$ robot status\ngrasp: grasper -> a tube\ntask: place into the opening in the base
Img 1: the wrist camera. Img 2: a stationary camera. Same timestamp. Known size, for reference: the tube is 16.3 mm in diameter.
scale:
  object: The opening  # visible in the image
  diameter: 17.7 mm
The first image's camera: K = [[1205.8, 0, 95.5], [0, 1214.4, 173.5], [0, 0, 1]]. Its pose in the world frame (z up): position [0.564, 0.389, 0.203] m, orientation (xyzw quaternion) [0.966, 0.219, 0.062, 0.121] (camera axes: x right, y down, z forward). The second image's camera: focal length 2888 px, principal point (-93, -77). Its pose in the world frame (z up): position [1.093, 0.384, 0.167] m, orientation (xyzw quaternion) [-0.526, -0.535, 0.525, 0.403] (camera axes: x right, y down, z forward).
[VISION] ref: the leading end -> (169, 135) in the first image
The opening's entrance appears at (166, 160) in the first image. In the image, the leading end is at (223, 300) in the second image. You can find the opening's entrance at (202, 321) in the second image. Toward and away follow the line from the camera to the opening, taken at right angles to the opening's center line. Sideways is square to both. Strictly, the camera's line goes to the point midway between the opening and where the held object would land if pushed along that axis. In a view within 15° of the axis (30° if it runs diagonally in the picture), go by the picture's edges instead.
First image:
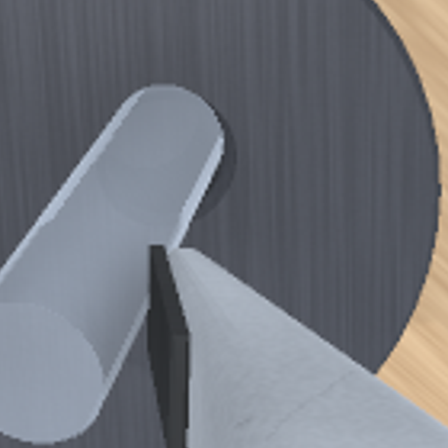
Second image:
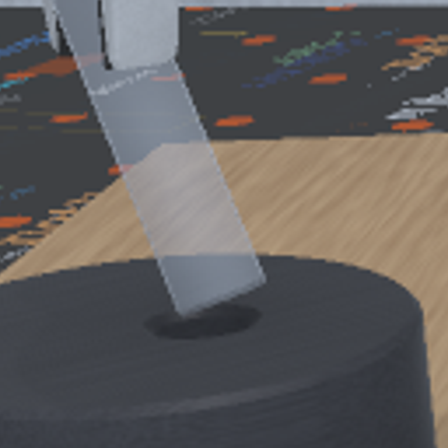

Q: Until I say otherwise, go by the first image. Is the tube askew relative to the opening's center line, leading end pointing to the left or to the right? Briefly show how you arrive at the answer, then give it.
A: Leading end at (169, 135)
50 mm back along its center line: (67, 305)
If it were straight, that would be at (228, 244)
The difference has a component of 172.5 px to the left
At about 9.27 px/mm, that's 172.5 / 9.27 = 18.6 mm
Its tail end leans asin(18.6 / 50) = 22° that way, so its leading end points to the right
=> right
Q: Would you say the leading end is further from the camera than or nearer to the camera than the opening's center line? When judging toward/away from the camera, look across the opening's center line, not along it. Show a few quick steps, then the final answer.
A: The first image: leading end at (169, 135), opening at (166, 160)
The second image: leading end at (223, 300), opening at (202, 321)
Let g be the gap along the axis, d the offset away from the first image's camera, and s the offset to the right in the first image
s ≈ 2.0 mm
In the first image it looks -3.0 mm out along the axis: 0.28 g + 0.96 d - 0.02 s = -3.0
In the second image it looks 3.2 mm out along the axis: 0.96 g - 0.21 d - 0.17 s = 3.2
Solving: g = 2.8 mm, d = -3.9 mm
=> nearer
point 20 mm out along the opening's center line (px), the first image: (184, 197)
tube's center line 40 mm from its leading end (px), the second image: (136, 87)
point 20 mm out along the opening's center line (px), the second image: (190, 209)
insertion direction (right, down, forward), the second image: [0.12, 0.98, 0.12]
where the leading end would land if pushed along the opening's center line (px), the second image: (225, 316)
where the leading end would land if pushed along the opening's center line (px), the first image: (166, 131)
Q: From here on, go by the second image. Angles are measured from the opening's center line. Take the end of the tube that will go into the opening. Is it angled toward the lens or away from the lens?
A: Toward the lens
